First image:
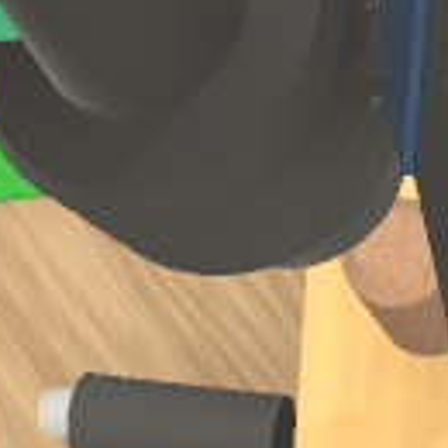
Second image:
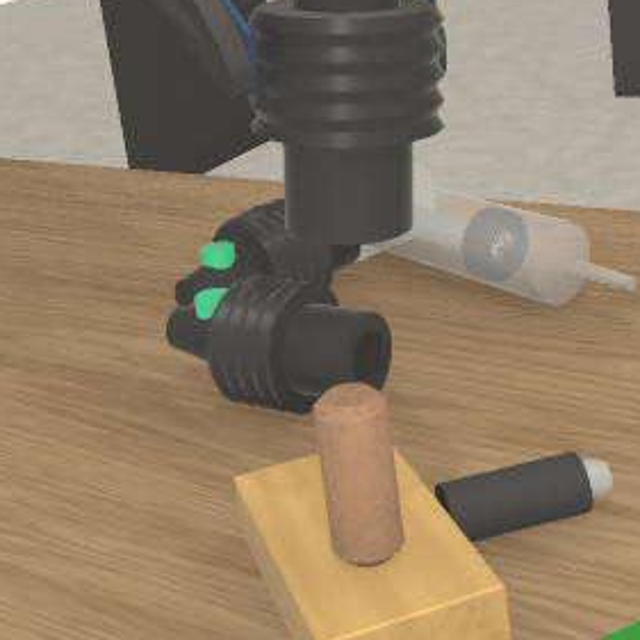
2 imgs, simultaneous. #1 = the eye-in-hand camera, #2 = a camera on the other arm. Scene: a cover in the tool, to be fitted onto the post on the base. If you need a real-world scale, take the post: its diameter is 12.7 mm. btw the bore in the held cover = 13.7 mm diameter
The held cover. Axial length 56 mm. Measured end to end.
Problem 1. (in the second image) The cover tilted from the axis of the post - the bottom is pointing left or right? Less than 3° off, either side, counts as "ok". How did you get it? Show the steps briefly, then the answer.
Bottom at (348, 225)
30 mm back along its center line: (346, 44)
If it were straight, that would be at (325, 47)
The difference has a component of 21.1 px right
At about 6.3 px/mm, that's 21.1 / 6.3 = 3.3 mm
Its top leans asin(3.3 / 30) = 6° that way, so its bottom points left
So: Left

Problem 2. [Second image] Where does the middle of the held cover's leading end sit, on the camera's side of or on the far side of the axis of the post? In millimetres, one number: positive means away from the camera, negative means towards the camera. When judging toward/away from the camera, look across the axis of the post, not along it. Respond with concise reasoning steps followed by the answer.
The second image: bottom at (348, 225), post at (348, 394)
The first image: bottom at (300, 161), post at (393, 246)
Let g be the gap along the axis, d the offset away from the second image's camera, and s the offset to the right in the second image
s ≈ 3.8 mm
In the second image it looks 26.8 mm out along the axis: 0.89 g + 0.45 d = 26.8
In the first image it looks 11.4 mm out along the axis: 0.32 g - 0.64 d + 0.69 s = 11.4
Solving: g = 29.6 mm, d = 1.1 mm
So: 1.1
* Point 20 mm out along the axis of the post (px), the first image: (359, 191)
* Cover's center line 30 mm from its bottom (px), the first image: (173, 41)
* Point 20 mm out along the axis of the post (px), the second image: (333, 284)
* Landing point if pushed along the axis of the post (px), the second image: (370, 388)
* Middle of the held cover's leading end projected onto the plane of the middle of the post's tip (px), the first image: (358, 247)
